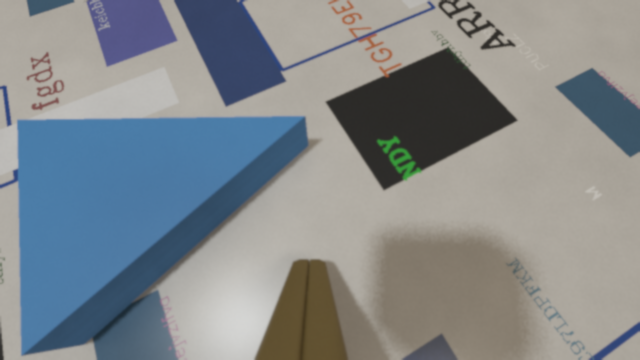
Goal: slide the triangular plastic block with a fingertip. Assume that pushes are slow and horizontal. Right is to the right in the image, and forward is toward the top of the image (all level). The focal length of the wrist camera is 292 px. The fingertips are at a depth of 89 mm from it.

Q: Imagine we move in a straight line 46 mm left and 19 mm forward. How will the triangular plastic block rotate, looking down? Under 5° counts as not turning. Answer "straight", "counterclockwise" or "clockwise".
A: straight
